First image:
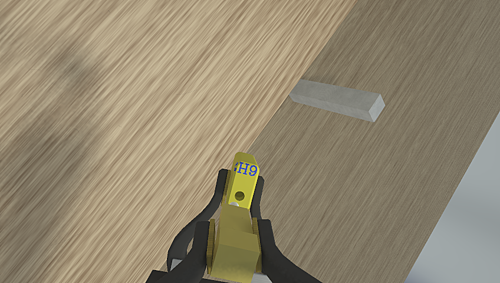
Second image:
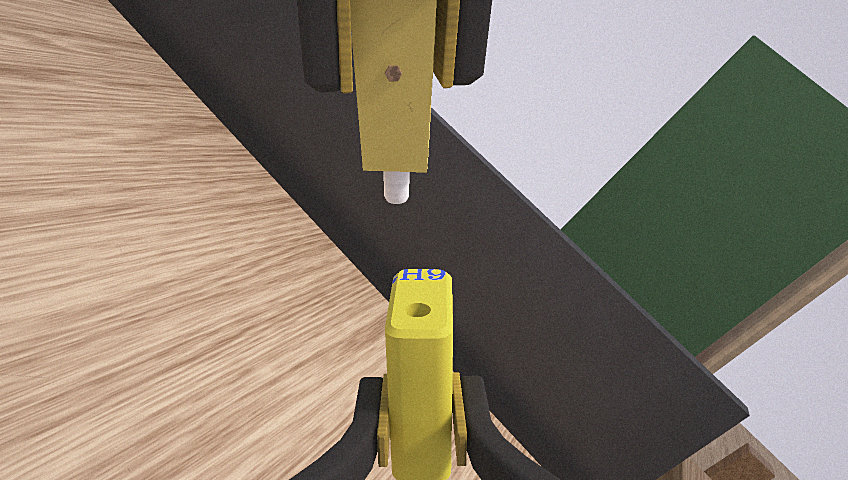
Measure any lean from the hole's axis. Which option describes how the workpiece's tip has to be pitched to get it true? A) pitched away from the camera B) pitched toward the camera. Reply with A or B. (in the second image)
B
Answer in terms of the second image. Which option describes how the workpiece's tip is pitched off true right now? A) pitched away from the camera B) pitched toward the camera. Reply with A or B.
A
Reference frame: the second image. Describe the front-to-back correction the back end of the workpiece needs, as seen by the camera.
Leaning away from the camera
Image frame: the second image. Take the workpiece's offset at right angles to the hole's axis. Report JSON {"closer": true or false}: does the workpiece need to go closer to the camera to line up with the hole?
{"closer": true}
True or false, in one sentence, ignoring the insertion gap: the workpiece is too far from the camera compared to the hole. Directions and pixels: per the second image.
True, it is too far from the camera.
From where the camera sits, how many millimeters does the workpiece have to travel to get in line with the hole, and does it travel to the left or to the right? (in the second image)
4 mm, to the right
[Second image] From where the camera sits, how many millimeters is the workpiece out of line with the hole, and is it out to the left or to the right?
4 mm, to the left
